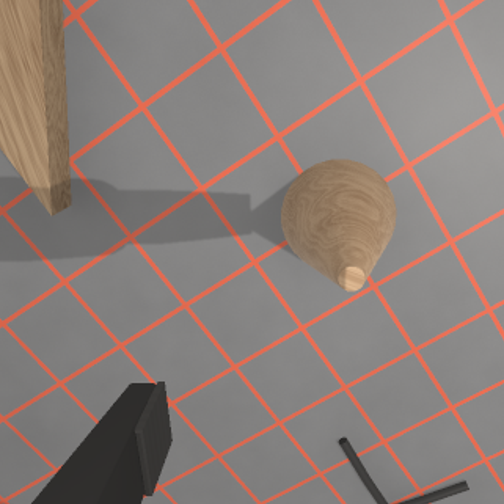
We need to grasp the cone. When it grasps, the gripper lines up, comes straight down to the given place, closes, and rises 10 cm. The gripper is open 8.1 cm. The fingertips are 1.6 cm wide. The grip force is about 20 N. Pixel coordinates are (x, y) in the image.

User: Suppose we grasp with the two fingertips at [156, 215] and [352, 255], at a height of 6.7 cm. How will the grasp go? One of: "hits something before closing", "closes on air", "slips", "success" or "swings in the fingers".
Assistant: hits something before closing
